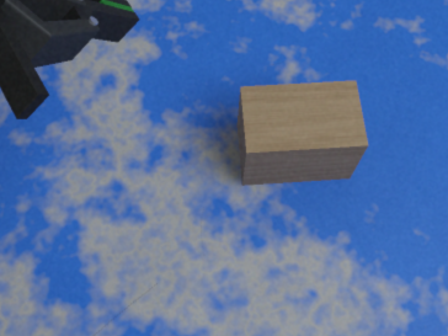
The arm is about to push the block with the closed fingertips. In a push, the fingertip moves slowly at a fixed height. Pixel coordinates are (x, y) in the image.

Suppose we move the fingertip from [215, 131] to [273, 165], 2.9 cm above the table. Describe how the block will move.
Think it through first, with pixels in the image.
In the image, it goes mostly right.
The center of mass is at [297, 134].
The push's line passes below the center of mass.
Pushing right, below the center of mass, turns it counterclockwise.
Answer: It slides, and turns counterclockwise by about 30° (seen from above).
